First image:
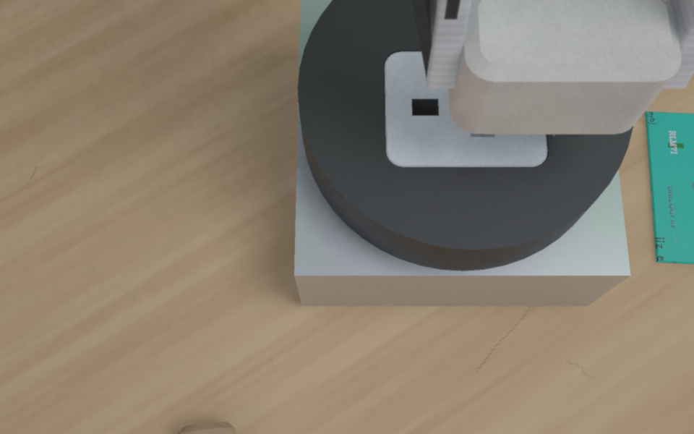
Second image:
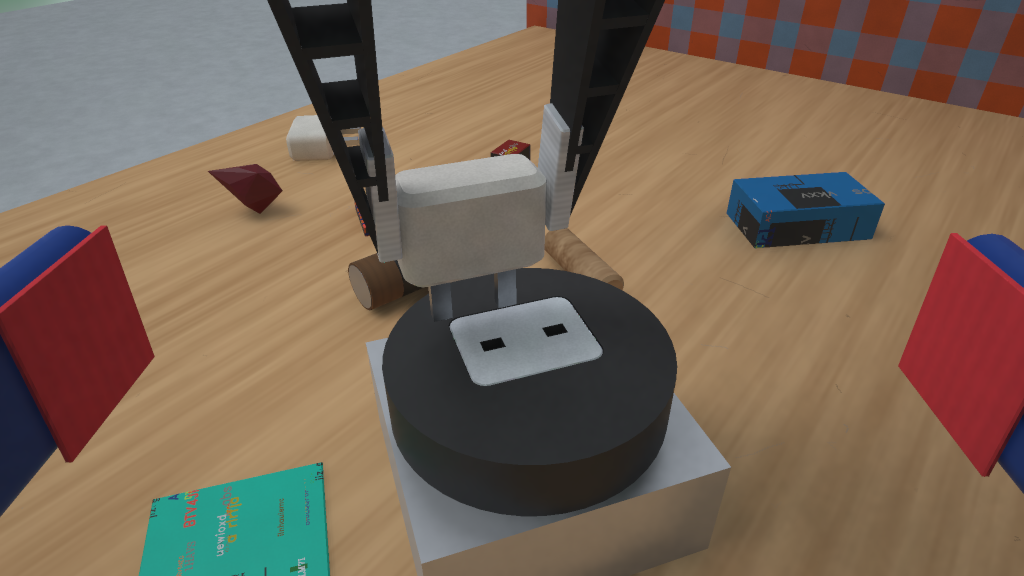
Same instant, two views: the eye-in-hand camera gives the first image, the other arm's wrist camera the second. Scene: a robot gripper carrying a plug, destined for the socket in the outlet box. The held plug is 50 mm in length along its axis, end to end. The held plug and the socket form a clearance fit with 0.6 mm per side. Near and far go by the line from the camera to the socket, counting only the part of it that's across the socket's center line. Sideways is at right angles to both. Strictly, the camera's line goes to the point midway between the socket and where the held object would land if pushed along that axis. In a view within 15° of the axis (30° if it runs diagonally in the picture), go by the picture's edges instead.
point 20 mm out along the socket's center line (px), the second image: (524,288)
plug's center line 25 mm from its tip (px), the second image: (470,246)
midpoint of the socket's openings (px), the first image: (464,107)
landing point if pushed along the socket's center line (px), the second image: (475,327)
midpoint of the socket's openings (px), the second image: (524,337)
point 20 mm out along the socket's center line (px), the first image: (475,72)
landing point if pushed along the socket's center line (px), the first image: (517,142)
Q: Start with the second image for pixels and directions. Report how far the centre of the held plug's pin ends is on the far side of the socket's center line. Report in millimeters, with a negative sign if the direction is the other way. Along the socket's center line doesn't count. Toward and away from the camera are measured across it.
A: 5.9
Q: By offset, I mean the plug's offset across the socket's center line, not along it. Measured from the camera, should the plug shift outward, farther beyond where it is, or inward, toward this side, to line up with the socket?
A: Inward
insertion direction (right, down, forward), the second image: [0.01, 0.81, 0.58]
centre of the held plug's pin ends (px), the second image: (474,310)
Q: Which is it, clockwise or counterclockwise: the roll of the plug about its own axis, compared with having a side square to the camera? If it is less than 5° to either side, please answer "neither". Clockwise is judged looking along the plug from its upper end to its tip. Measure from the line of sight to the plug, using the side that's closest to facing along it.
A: counterclockwise
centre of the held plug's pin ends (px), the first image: (522,131)
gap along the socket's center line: 7.2 mm
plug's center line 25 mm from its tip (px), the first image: (545,86)
